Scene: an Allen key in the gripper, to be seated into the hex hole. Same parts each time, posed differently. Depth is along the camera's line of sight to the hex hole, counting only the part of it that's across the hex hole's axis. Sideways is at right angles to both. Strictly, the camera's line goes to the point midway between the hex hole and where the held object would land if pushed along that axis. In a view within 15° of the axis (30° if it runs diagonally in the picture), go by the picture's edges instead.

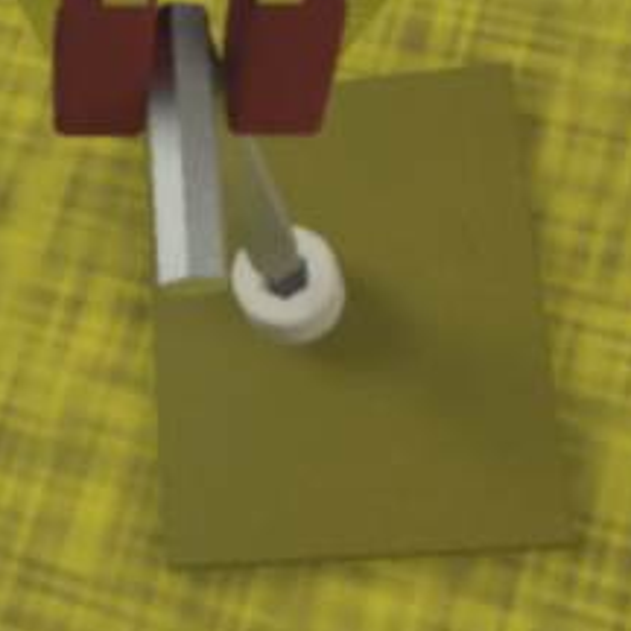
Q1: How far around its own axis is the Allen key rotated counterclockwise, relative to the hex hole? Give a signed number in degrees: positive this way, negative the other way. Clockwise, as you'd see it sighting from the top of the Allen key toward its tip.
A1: 0.0

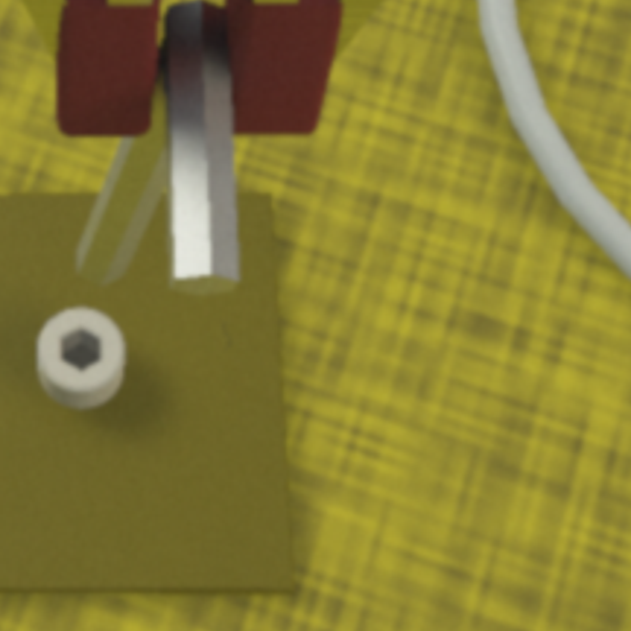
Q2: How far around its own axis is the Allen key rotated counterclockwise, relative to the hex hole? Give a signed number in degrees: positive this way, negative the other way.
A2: 0.0

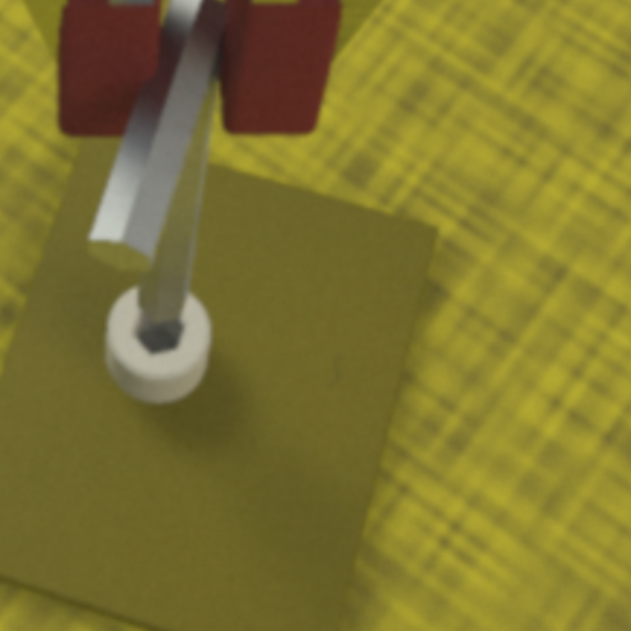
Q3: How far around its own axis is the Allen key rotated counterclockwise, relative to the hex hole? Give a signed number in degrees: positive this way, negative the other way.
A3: 0.0

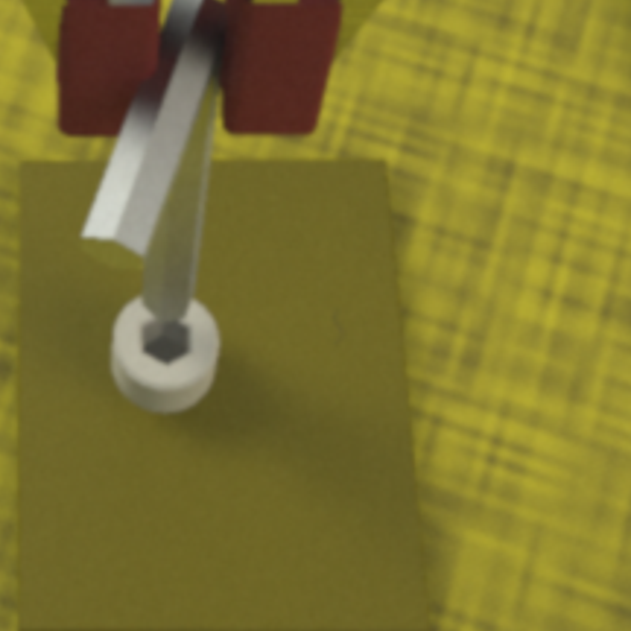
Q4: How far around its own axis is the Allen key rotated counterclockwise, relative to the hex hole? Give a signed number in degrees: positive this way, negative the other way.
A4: -19.8

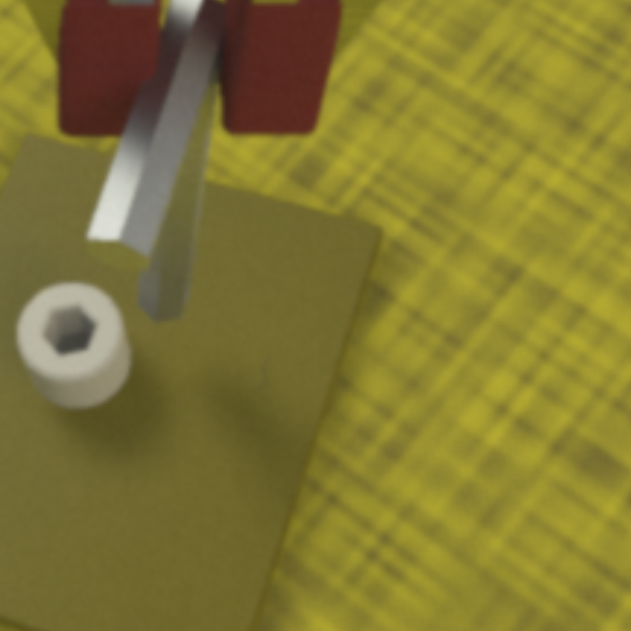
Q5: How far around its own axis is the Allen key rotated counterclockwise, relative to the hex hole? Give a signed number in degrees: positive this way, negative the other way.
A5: 2.2

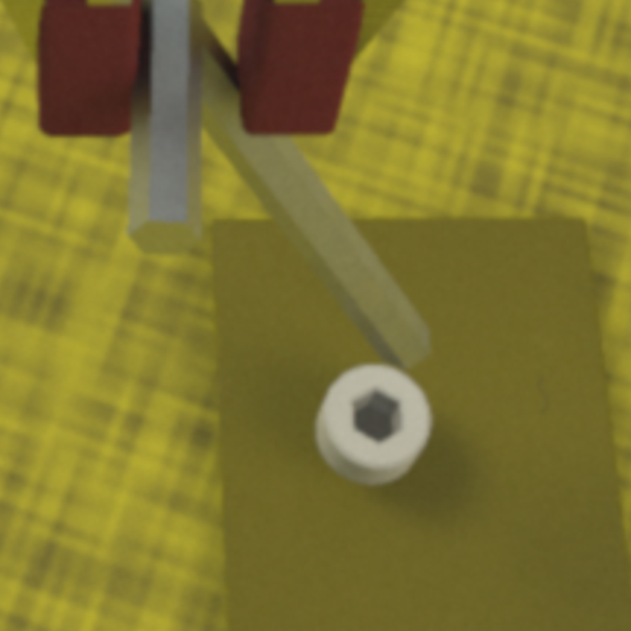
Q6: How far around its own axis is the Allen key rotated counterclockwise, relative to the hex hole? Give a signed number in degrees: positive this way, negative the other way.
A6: 0.0

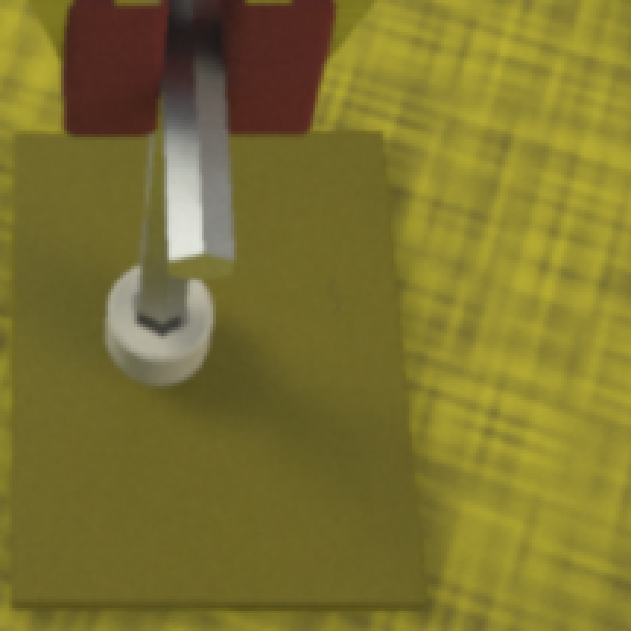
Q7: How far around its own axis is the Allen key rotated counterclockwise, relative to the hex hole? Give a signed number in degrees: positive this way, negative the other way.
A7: 0.0

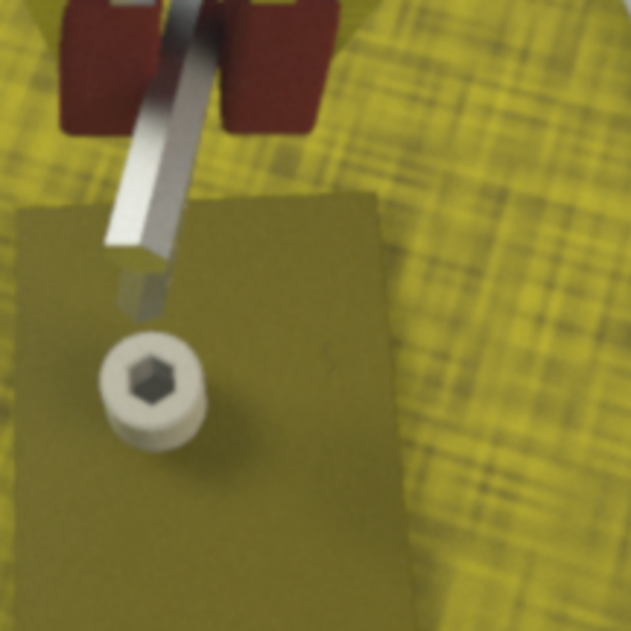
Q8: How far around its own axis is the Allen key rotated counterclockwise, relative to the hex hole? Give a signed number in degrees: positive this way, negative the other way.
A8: -14.7
